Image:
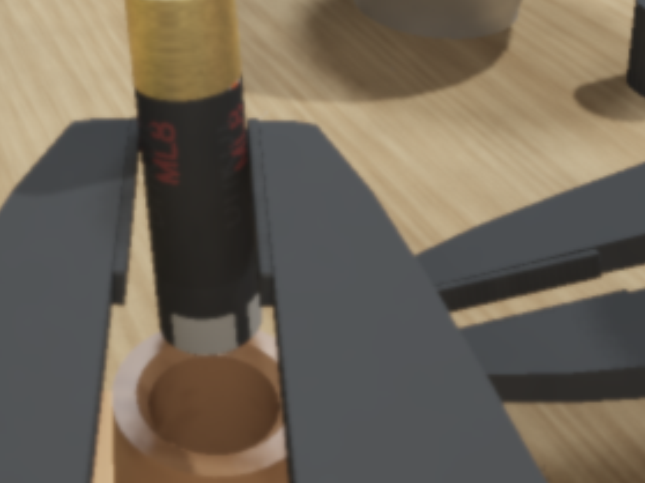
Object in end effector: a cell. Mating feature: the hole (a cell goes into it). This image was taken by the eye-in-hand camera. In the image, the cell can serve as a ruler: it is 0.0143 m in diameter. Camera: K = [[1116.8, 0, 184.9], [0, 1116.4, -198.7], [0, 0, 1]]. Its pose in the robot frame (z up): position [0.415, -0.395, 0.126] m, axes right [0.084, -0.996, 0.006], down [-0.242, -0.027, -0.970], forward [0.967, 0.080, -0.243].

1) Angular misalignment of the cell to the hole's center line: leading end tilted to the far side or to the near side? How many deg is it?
Near side, 3°

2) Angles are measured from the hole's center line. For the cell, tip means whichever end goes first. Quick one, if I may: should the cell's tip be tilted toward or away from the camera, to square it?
Away

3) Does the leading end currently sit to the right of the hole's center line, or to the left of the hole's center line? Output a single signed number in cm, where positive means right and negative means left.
-0.06

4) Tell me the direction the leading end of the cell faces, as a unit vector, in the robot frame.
[-0.04, -0.10, -0.99]

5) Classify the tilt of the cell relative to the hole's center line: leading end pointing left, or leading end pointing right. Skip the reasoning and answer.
Right

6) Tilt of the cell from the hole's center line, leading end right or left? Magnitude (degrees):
Right, 6°

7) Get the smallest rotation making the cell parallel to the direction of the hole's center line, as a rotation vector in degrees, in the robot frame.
[6, -2, 0]

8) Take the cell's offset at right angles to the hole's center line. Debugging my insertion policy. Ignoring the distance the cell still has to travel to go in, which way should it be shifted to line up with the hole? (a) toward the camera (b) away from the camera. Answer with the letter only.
a

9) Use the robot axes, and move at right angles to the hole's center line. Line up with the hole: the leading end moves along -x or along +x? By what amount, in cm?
-x, 0.98 cm

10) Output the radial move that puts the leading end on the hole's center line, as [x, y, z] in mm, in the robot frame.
[-9.8, -1.1, 0.0]

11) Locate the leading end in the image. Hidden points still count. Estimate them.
x=210, y=321

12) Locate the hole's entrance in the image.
x=213, y=391

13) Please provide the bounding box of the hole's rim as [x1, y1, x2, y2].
[148, 345, 279, 444]

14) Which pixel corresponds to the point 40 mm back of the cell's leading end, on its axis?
x=184, y=49

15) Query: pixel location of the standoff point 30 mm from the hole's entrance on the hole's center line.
x=217, y=185

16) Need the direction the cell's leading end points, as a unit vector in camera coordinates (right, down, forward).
[0.09, 0.98, 0.20]

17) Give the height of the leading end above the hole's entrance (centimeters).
0.26 cm

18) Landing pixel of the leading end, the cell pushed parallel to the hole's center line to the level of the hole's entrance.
x=210, y=337

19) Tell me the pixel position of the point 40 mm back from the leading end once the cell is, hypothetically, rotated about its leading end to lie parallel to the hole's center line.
x=214, y=54
